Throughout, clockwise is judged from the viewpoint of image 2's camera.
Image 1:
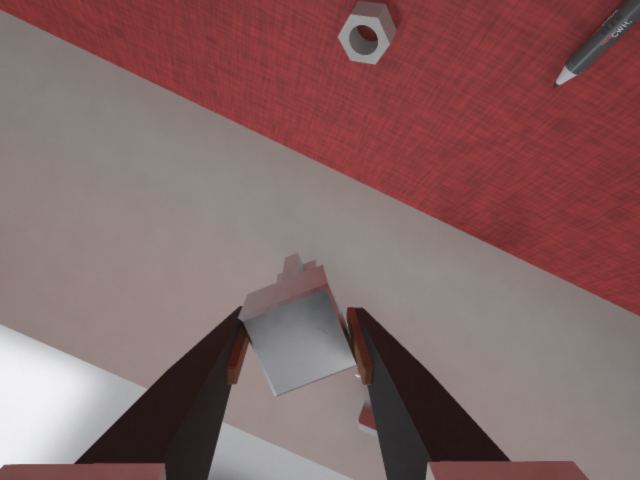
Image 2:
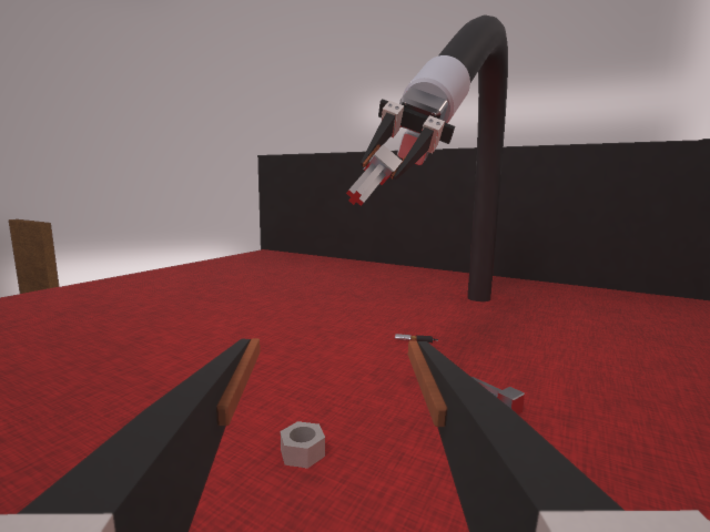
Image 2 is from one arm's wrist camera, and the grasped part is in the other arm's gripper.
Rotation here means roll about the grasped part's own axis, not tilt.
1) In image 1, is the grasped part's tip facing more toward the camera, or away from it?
Away
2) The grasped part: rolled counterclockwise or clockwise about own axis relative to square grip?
Clockwise
